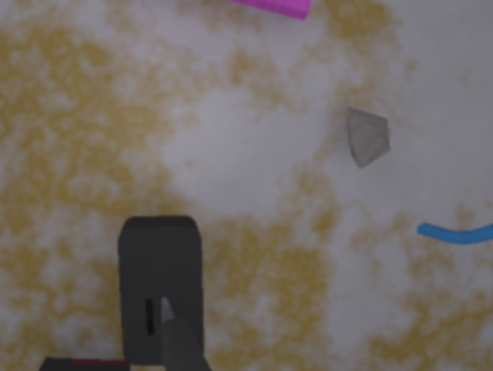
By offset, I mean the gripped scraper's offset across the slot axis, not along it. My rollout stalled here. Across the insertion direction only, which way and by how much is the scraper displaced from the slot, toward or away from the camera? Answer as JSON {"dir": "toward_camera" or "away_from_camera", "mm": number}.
{"dir": "toward_camera", "mm": 4}
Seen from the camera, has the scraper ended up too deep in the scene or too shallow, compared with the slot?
Too shallow
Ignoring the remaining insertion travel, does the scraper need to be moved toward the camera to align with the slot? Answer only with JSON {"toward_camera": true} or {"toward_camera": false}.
{"toward_camera": false}
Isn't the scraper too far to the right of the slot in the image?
Yes
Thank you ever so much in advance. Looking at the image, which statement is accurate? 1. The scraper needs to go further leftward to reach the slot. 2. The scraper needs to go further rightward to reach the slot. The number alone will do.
1
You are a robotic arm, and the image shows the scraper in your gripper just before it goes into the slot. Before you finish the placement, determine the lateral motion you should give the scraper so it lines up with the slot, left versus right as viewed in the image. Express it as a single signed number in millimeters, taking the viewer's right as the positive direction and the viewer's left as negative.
-6 mm
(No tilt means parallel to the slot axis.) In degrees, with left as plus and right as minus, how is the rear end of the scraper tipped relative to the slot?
-6.7°
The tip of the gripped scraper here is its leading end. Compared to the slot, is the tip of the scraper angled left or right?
Left.
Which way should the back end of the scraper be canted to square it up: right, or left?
It should be canted left.
